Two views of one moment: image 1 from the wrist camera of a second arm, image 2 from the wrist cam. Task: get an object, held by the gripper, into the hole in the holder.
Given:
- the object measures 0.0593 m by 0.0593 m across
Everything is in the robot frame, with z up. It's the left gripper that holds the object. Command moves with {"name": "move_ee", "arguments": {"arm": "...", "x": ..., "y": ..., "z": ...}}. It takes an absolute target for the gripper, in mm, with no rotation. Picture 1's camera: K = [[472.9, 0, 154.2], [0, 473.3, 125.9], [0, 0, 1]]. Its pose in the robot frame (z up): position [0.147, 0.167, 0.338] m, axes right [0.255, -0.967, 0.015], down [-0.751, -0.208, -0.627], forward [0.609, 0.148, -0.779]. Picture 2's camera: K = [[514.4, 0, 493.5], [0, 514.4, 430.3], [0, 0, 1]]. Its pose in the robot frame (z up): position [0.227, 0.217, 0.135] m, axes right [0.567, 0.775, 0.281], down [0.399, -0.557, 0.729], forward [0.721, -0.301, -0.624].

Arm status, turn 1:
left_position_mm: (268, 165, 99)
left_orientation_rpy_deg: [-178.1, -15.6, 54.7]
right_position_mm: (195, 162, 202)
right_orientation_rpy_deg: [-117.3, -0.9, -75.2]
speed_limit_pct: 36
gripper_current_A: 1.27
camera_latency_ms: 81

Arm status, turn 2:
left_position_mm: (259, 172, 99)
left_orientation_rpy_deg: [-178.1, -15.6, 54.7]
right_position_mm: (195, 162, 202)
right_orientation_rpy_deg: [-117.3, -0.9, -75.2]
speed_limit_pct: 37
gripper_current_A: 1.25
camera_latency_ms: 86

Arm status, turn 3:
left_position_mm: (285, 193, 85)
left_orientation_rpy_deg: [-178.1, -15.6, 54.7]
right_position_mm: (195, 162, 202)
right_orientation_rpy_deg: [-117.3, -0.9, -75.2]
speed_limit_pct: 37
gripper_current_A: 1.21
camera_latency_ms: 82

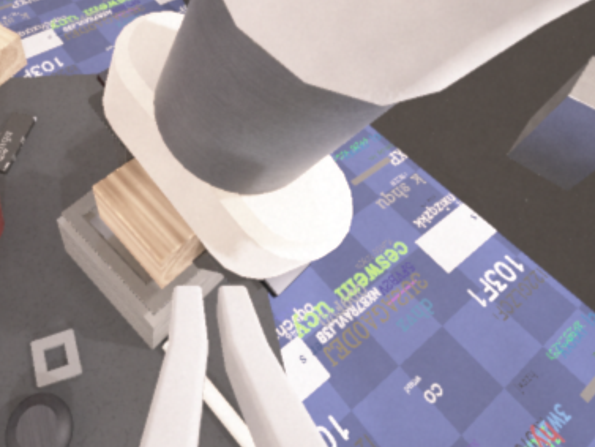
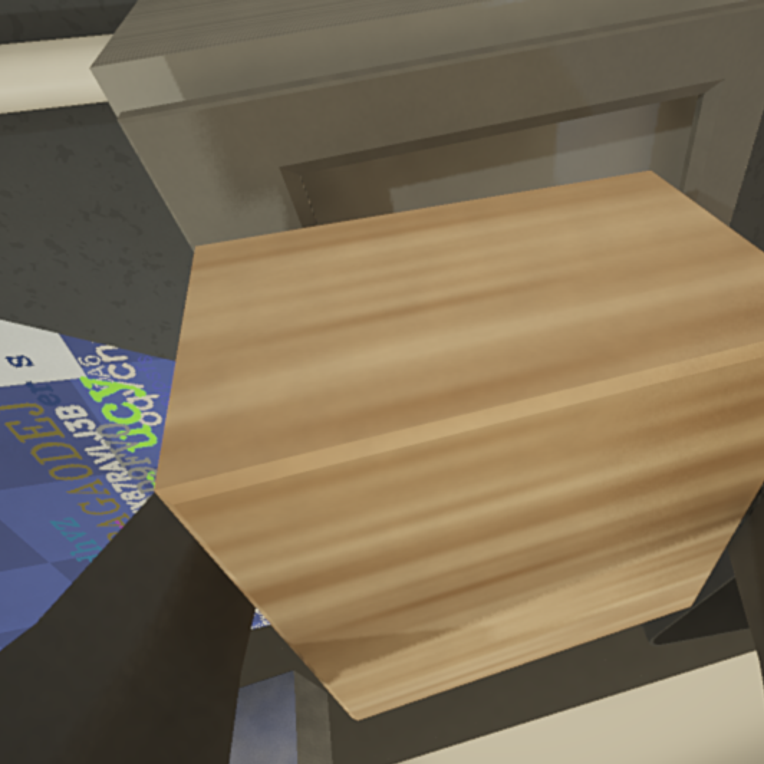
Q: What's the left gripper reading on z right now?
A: 85 mm

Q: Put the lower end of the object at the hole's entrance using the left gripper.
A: {"name": "move_ee", "arguments": {"arm": "left", "x": 292, "y": 207, "z": 73}}

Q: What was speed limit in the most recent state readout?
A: 37%
